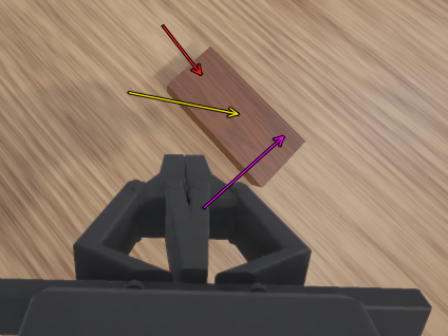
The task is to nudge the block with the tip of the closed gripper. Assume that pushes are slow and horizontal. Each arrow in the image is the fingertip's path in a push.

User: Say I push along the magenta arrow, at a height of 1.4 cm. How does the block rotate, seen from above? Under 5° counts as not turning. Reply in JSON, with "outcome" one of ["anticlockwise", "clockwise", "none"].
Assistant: {"outcome": "anticlockwise"}
